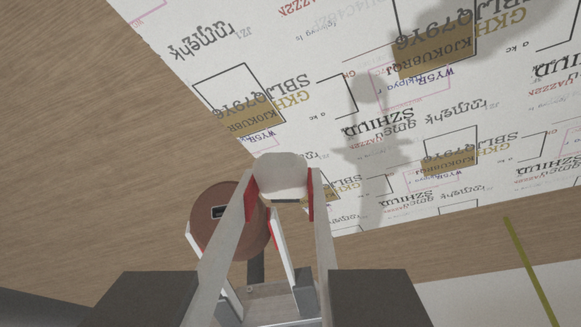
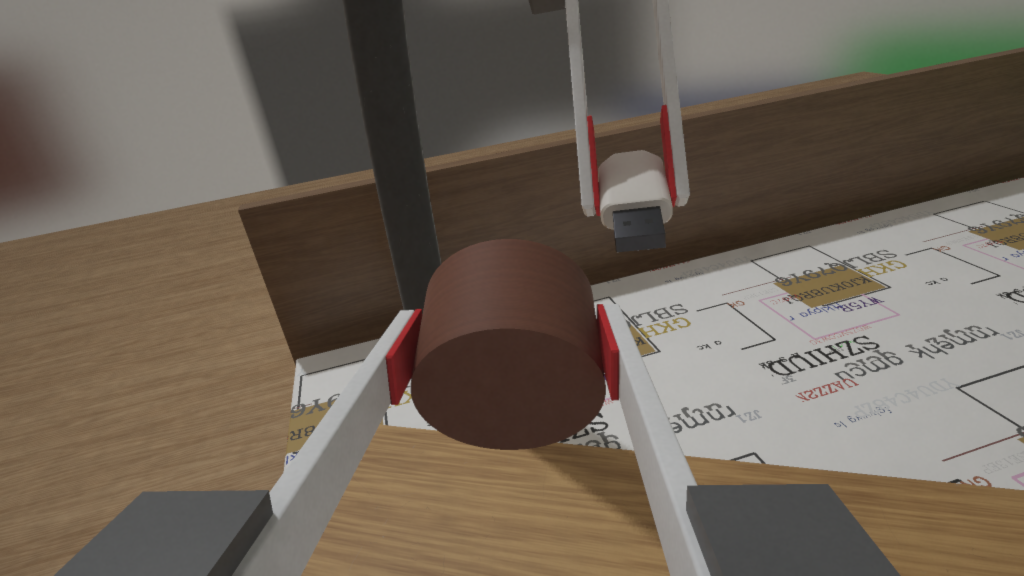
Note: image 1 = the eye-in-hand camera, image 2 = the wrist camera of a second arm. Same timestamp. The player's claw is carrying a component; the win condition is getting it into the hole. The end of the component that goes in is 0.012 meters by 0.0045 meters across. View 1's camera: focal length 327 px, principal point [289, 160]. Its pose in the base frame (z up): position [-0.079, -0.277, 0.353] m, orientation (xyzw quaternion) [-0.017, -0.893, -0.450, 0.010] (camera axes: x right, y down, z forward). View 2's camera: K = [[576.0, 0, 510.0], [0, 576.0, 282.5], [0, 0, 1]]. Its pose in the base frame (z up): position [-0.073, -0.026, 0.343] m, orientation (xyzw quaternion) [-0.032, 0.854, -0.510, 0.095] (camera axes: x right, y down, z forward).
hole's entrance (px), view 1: [225, 210]
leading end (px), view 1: [285, 197]
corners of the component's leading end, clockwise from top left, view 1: [271, 193], [299, 192], [299, 202], [271, 203]
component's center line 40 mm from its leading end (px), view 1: [278, 160]
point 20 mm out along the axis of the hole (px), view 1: [210, 199]
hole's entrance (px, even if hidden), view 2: [510, 306]
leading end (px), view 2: [640, 243]
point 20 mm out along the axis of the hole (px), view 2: [511, 251]
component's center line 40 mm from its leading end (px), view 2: [629, 160]
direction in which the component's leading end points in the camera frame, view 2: [-0.09, 0.66, -0.75]
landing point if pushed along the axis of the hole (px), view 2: [652, 289]
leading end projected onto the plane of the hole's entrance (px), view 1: [290, 207]
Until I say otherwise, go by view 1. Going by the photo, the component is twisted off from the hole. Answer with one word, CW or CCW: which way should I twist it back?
CCW
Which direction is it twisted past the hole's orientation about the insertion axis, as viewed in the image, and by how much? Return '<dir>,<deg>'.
clockwise,8
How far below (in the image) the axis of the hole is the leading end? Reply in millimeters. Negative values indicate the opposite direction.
-0.7
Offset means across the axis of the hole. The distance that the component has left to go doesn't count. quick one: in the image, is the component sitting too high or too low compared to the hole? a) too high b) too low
a
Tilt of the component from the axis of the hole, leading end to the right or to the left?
left
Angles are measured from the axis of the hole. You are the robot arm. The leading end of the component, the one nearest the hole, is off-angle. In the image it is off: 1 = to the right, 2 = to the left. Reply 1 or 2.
2
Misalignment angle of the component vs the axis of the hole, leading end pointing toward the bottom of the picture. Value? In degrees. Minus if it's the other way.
1
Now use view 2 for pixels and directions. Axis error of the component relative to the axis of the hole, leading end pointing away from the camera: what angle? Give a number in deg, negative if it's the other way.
-1
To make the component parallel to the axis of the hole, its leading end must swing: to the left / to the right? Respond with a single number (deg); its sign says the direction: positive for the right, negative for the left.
4
